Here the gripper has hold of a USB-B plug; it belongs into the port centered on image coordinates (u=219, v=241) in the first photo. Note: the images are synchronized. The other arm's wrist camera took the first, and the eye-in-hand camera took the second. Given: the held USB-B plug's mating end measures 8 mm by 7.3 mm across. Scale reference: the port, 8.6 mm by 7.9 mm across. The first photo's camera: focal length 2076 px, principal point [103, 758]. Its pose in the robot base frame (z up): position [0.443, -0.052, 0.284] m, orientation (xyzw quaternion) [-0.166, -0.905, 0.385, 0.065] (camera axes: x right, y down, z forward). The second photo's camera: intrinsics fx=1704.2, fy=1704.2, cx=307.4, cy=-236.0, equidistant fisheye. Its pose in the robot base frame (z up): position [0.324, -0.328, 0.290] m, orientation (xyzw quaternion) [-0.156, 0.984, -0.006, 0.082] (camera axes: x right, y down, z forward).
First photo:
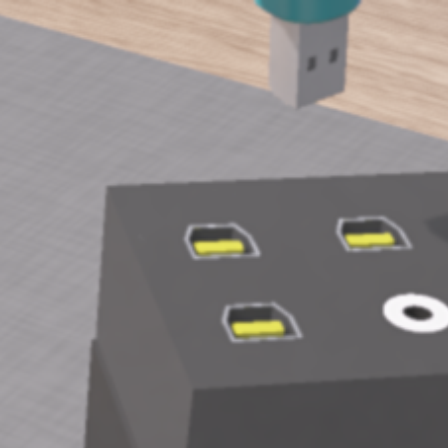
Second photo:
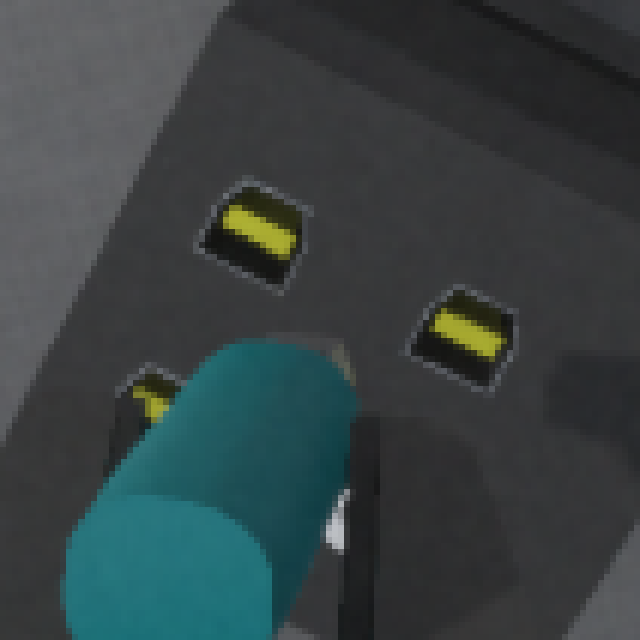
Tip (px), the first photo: [302, 91]
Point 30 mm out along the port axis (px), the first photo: [243, 29]
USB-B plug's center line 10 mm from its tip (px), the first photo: [305, 16]
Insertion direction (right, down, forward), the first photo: [-0.06, 0.73, 0.68]
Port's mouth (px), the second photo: [258, 233]
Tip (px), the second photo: [303, 376]
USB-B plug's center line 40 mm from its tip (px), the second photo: [179, 577]
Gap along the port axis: 22.4 mm
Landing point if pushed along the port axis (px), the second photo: [326, 293]
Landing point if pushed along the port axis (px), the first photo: [281, 246]
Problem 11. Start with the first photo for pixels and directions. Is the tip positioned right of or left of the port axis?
Right
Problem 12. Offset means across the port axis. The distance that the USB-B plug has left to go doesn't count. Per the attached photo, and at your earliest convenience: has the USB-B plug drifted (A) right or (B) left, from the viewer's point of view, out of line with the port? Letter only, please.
A
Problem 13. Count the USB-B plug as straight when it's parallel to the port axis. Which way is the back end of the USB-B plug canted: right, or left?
It's canted left.
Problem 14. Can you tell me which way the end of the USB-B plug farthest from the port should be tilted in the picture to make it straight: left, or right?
Right
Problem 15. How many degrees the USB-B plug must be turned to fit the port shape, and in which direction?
23° clockwise
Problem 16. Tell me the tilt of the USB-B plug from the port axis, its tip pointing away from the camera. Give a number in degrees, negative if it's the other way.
+2
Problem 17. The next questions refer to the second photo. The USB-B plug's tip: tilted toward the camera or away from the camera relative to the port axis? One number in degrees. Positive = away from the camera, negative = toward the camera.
+1
